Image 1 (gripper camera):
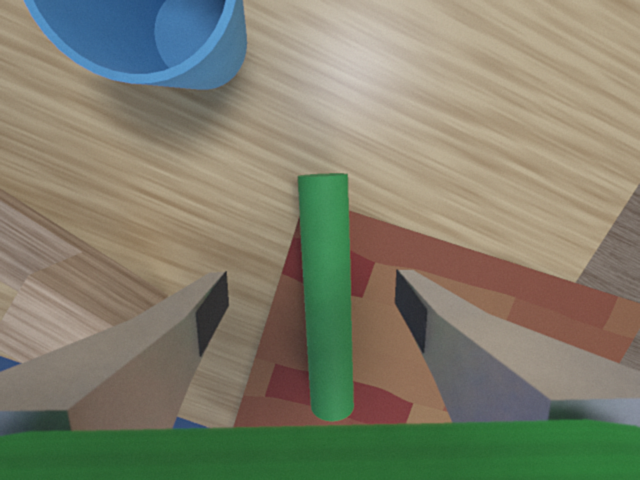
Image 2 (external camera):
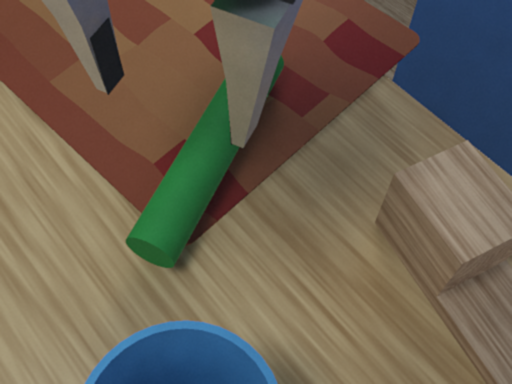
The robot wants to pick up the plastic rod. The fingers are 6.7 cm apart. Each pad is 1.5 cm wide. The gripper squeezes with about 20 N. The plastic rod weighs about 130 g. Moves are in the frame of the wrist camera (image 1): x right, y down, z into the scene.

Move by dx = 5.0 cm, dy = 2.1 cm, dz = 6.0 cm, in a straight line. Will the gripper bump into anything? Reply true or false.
false

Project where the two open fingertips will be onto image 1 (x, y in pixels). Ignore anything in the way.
(343, 310) and (459, 308)
